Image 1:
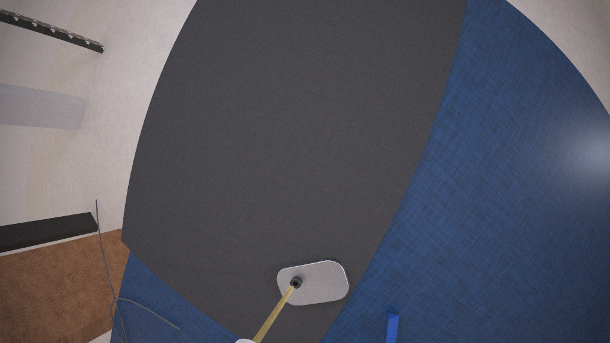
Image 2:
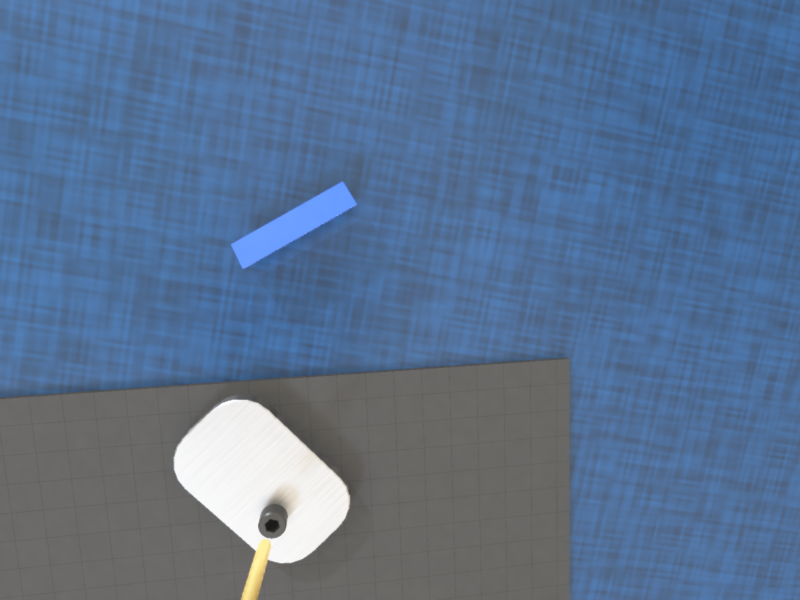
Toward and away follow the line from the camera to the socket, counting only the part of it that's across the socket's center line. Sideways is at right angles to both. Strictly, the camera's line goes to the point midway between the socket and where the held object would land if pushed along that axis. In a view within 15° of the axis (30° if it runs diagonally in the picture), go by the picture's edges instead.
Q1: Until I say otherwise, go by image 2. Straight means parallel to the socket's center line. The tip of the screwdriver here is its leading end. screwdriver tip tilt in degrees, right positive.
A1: 3

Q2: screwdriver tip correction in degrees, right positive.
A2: -3

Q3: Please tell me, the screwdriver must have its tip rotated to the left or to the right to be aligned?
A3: To the left.

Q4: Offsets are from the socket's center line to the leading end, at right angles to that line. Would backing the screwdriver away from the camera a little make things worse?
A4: Yes

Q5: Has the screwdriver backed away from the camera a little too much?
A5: Yes

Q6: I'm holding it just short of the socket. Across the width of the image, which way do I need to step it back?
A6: To the right.

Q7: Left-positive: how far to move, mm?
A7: -1.0 mm

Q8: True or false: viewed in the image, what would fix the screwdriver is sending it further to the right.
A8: True
